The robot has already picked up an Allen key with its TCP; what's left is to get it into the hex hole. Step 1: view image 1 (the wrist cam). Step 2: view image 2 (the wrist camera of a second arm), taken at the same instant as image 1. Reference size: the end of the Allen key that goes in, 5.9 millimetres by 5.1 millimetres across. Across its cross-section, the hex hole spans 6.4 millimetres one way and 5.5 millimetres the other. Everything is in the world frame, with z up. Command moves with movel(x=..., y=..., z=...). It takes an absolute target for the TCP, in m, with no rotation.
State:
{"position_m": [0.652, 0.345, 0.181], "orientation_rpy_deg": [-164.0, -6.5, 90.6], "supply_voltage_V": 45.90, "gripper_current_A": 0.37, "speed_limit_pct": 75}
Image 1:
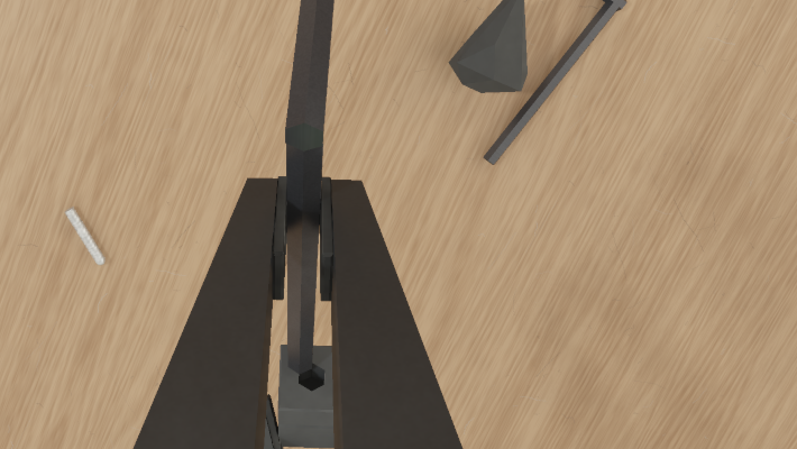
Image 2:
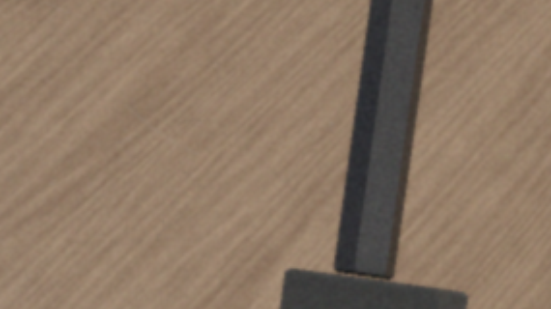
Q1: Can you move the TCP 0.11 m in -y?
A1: movel(x=0.652, y=0.235, z=0.181)
